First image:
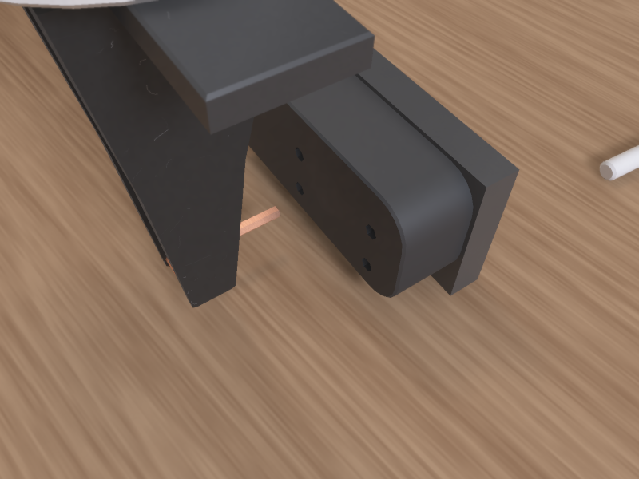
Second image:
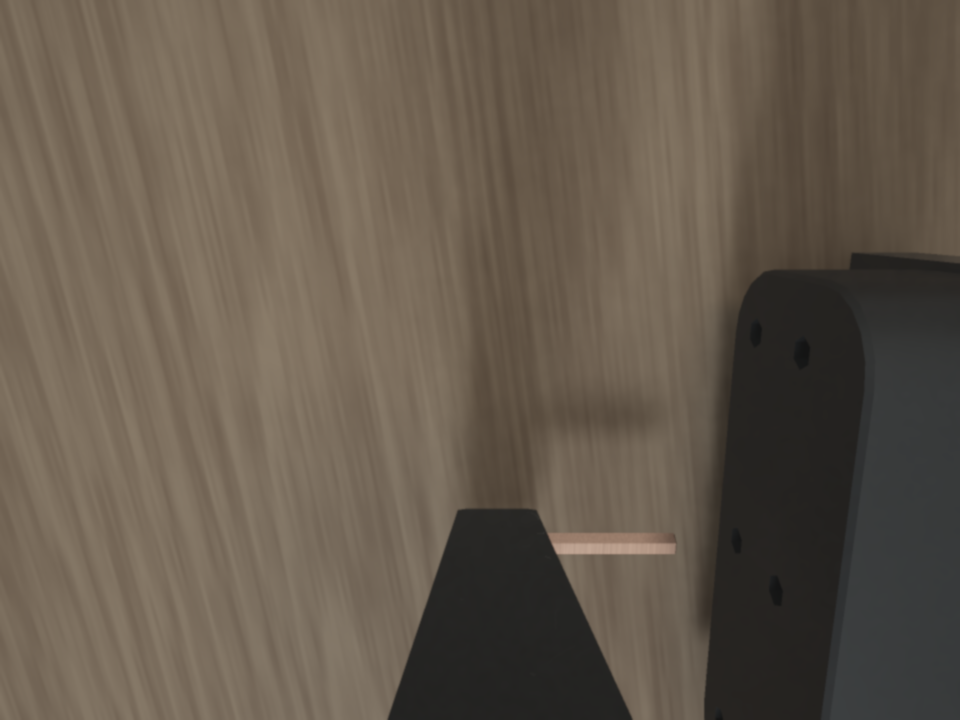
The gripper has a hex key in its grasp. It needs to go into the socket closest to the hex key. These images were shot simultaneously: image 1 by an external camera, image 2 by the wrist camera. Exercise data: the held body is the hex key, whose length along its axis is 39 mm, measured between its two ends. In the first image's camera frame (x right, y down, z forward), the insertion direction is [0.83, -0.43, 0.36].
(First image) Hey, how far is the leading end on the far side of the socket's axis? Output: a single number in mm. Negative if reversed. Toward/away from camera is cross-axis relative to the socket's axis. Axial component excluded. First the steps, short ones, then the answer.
The first image: leading end at (277, 211), socket at (299, 188)
The second image: leading end at (673, 543), socket at (736, 540)
Let g be the gap along the axis, d the offset away from the first image's camera, and s the offset downward in the first image
s ≈ 3.6 mm
In the first image it looks 9.7 mm out along the axis: 0.93 g + 0.36 d = 9.7
In the second image it looks 0.5 mm across the axis (down is positive): -0.91 d + 0.41 s = 0.5
Solving: g = 10.0 mm, d = 1.1 mm
=> 1.1
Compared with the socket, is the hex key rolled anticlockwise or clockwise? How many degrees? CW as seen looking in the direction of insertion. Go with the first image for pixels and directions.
clockwise, 1°
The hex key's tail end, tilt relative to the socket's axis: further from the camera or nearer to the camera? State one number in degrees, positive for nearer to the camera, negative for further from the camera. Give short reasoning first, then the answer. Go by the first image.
Leading end at (277, 211)
30 mm back along its center line: (195, 251)
If it were straight, that would be at (195, 251)
The difference has a component of 0.0 px further from the camera
At about 0.58 px/mm, that's 0.0 / 0.58 = 0.0 mm
Its tail end leans asin(0.0 / 30) = 0° that way
=> 0
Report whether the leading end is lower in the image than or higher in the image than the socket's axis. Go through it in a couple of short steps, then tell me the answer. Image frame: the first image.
Leading end at (277, 211), socket at (299, 188)
Gap along the axis ≈ 10.0 mm
Pushed straight in, it lands at (303, 198)
Its miss has a component of 10.7 px toward the bottom of the picture
Scale that way ≈ 3.02 px/mm
Offset = 10.7 / 3.02 = 3.5 mm
=> lower
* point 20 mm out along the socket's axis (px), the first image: (247, 213)
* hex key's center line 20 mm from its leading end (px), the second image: (563, 543)
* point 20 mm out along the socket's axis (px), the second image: (622, 540)
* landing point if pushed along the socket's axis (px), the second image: (728, 543)
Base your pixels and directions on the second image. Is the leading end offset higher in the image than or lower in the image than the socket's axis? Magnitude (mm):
lower, 0.5 mm
